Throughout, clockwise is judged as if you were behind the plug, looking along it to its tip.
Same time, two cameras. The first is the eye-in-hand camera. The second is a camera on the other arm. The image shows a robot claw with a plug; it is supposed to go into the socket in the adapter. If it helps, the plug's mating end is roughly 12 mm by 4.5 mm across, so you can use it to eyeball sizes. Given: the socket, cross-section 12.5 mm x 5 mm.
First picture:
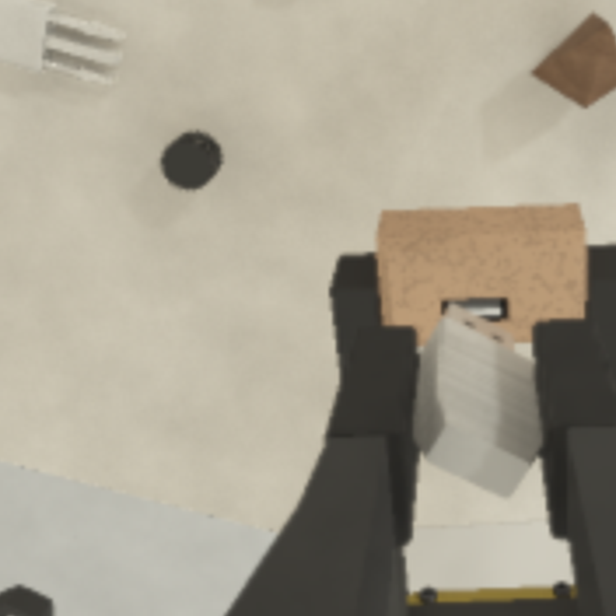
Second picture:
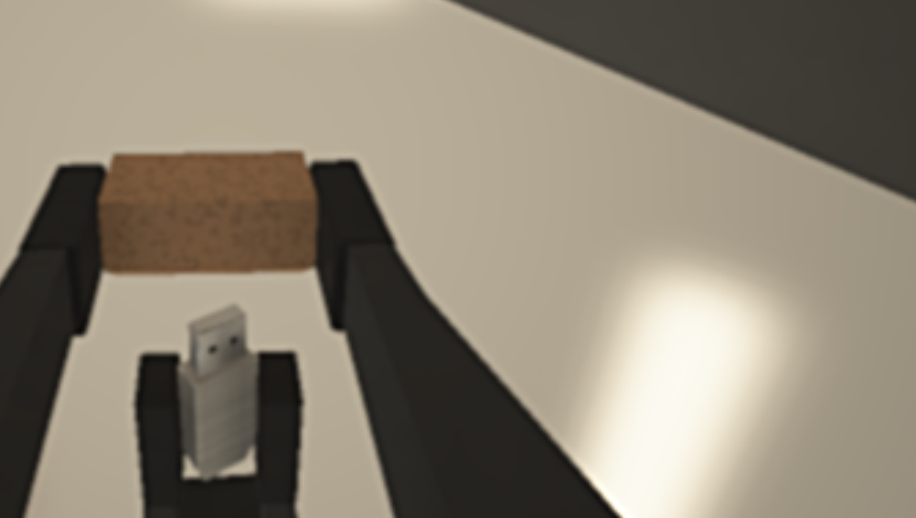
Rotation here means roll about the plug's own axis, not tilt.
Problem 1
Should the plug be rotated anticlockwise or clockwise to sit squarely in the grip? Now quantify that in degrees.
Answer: 31 degrees anticlockwise

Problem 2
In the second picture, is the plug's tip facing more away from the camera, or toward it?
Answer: Toward

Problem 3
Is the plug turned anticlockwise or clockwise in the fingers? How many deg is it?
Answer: 31 degrees clockwise
